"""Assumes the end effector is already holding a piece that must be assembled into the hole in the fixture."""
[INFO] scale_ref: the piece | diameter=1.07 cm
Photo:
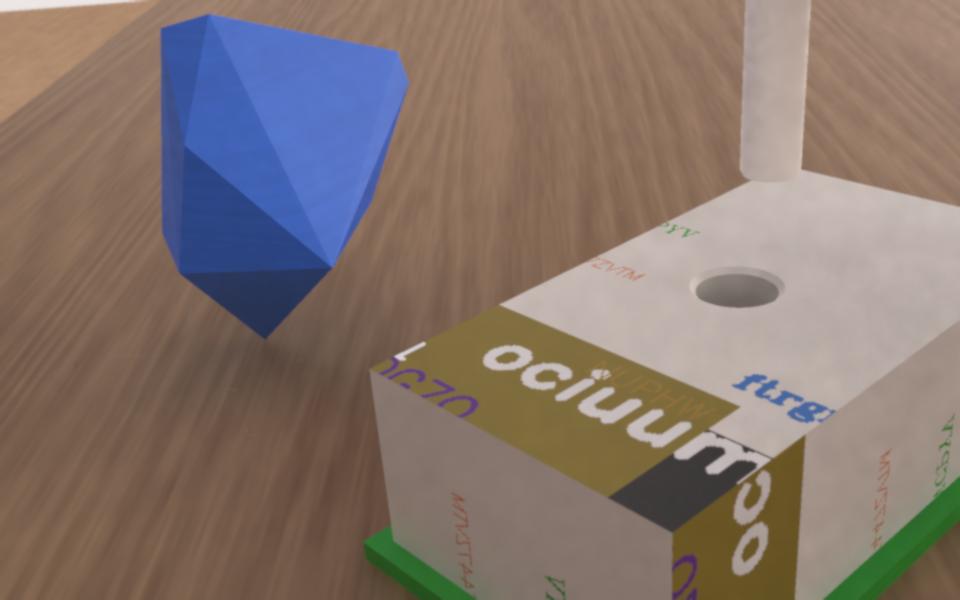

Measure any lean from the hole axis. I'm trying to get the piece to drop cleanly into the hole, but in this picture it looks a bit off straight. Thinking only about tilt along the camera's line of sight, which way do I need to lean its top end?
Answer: Toward the camera

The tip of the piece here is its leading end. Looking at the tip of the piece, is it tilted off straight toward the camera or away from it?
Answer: Toward

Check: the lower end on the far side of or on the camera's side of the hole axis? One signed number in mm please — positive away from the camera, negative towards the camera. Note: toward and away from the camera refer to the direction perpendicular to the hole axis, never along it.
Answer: 12.4

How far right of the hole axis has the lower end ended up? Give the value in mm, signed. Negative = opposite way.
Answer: 5.1

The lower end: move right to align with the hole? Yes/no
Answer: No
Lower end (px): (770, 173)
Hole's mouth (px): (736, 286)
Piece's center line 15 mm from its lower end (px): (773, 92)
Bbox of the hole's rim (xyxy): [695, 268, 779, 305]
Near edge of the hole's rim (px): (735, 304)
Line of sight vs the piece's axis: 71 degrees
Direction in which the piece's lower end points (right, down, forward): [0.07, 0.91, 0.42]
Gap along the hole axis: 16.8 mm
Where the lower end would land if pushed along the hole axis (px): (766, 257)
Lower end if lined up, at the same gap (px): (739, 199)
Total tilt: 2 degrees
